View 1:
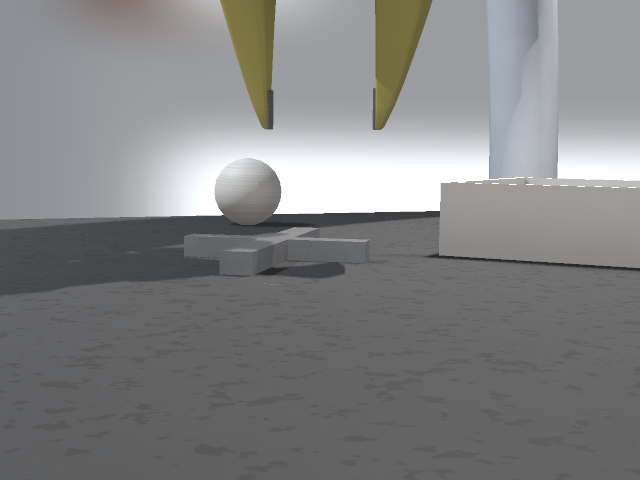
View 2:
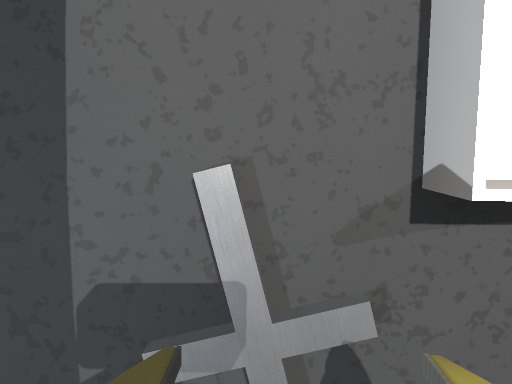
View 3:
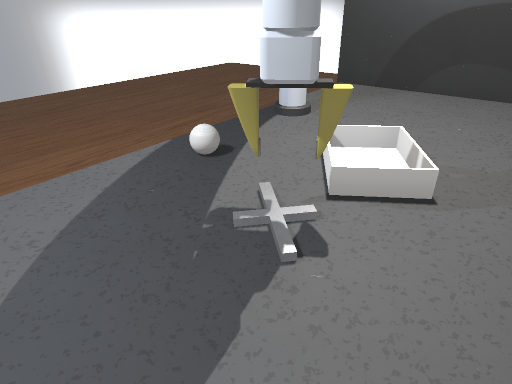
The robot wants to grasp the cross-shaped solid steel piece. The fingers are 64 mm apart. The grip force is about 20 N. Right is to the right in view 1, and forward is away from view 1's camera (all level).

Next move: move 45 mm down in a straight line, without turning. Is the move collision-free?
Yes
